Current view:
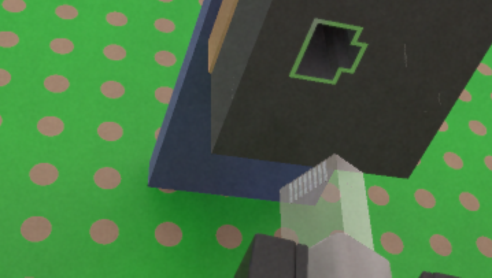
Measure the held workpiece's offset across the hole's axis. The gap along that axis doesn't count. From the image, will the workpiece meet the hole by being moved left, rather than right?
No
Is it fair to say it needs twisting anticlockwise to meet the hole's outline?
Yes
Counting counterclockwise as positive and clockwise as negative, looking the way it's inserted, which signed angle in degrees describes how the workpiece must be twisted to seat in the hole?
29°
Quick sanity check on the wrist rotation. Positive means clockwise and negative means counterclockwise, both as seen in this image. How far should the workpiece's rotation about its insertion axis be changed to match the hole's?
-29°
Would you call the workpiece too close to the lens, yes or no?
No
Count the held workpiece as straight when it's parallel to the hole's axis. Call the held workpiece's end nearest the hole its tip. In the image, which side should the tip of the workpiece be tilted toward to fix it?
Left
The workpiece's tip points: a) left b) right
b
